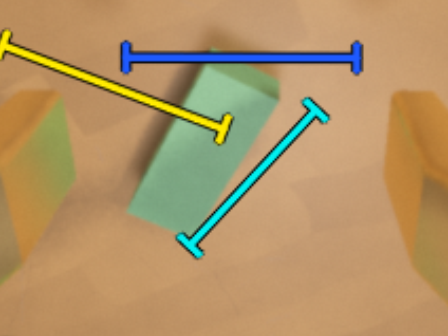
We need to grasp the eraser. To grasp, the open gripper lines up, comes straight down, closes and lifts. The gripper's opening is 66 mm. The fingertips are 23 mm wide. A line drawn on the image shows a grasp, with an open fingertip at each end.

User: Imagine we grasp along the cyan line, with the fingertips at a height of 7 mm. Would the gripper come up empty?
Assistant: Yes
